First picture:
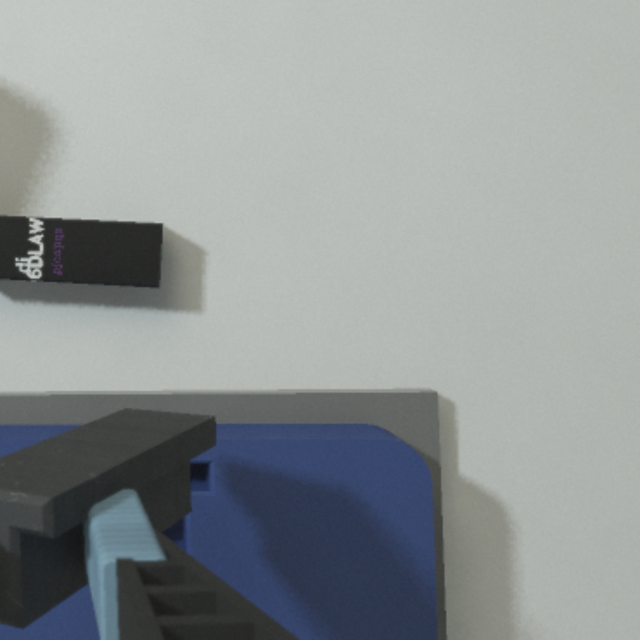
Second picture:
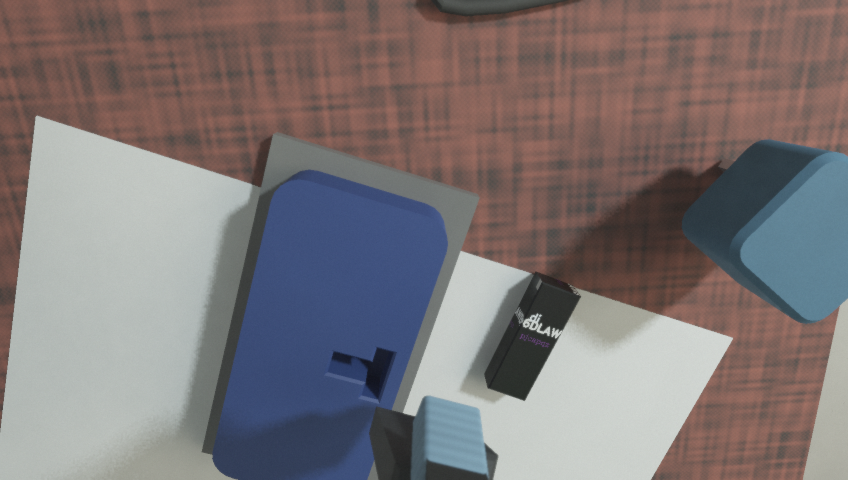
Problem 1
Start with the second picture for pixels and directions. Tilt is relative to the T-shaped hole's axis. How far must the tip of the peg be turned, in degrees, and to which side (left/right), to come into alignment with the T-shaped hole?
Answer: 5 degrees, right
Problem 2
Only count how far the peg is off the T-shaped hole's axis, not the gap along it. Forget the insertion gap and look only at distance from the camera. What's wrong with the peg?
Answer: Too far from the camera.
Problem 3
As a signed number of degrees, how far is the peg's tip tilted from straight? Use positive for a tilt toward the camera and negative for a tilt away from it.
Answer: -27°
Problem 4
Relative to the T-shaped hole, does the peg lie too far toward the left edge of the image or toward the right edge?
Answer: It lies too far toward the right edge.
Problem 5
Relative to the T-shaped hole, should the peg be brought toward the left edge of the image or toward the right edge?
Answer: It should be brought toward the left edge.
